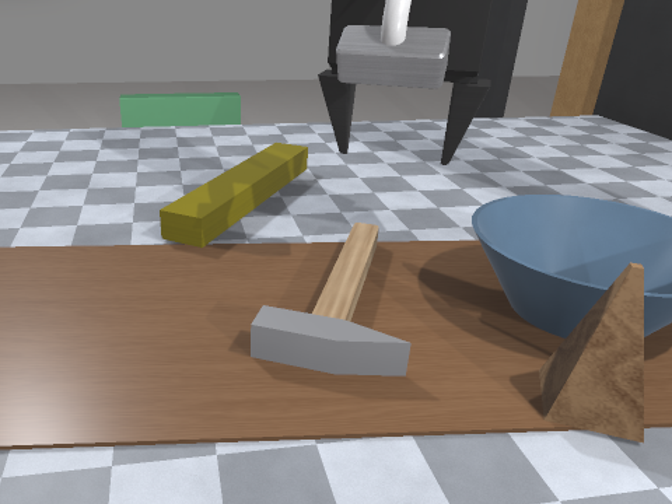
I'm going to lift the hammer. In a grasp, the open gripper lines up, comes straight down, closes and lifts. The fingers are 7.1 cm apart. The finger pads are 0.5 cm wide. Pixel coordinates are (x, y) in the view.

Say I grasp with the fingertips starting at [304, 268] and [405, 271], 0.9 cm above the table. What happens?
It swings in the fingers, since they grip too far from its center of mass.
